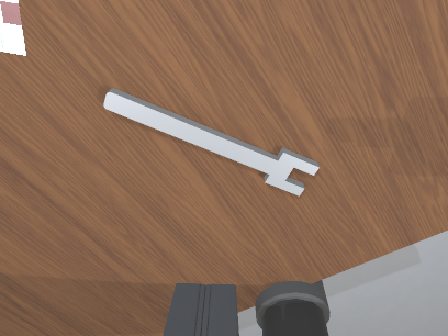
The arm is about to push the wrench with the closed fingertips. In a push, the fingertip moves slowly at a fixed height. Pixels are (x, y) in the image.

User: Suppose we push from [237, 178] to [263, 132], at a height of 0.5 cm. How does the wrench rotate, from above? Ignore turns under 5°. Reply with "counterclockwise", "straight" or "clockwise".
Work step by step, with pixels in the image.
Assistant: In the image, it goes mostly up.
The center of mass is at [223, 144].
The push's line passes right of the center of mass.
Pushing up, right of the center of mass, turns it counterclockwise.
Answer: counterclockwise
